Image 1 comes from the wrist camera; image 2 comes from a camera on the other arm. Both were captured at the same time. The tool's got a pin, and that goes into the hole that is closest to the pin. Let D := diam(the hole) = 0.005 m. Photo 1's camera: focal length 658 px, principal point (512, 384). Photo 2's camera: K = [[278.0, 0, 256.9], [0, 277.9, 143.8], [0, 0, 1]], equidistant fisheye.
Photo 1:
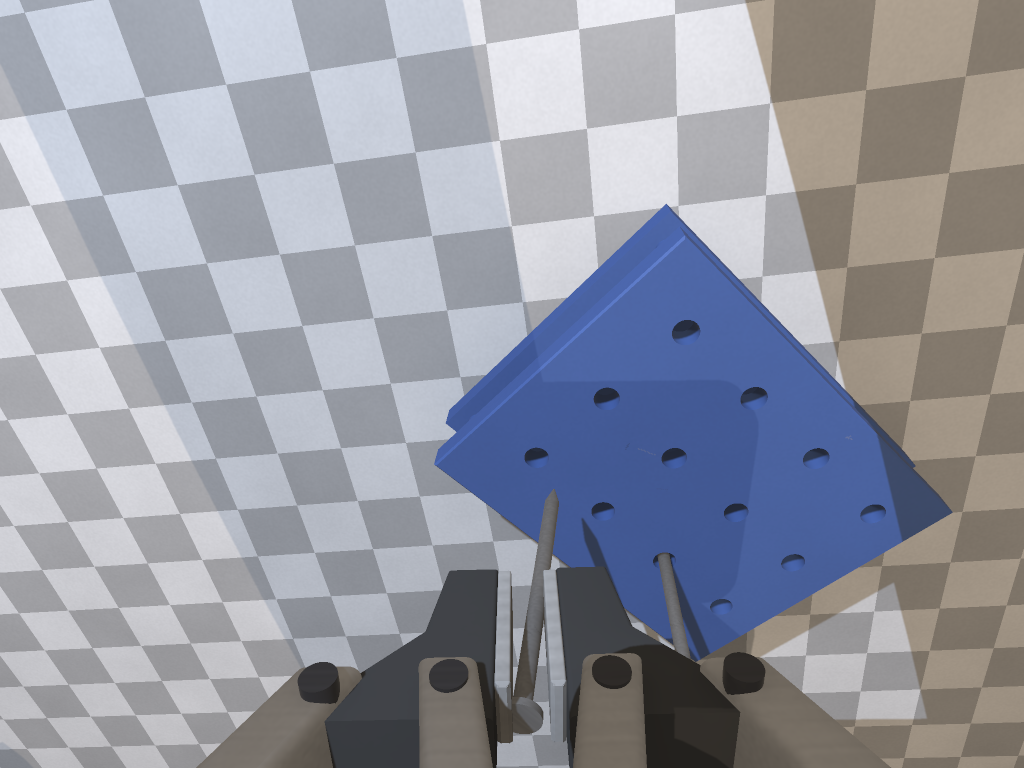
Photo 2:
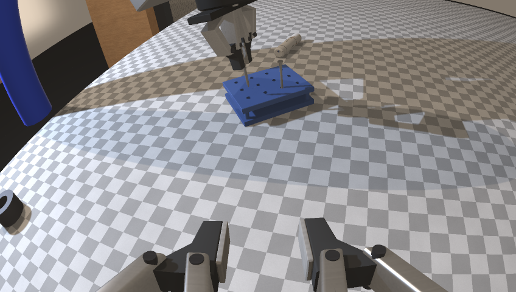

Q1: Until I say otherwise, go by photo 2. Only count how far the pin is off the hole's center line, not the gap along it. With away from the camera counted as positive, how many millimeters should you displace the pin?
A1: -3.2 mm
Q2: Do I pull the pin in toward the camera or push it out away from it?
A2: Pull it in toward the camera, 3.2 mm.
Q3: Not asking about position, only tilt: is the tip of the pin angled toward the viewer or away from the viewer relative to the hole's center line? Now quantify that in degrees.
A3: away, 3.6°
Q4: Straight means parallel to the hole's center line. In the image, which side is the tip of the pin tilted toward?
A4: Right
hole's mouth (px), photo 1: (536, 457)
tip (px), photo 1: (554, 489)
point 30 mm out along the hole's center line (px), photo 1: (531, 565)
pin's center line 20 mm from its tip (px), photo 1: (542, 564)
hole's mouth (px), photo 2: (248, 97)
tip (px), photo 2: (248, 87)
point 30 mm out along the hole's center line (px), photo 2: (244, 71)
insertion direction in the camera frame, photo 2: [0.11, 0.74, 0.66]
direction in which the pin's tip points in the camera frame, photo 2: [0.16, 0.69, 0.71]
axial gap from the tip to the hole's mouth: 10.4 mm
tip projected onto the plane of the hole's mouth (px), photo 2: (249, 95)
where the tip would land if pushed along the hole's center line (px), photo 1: (554, 457)
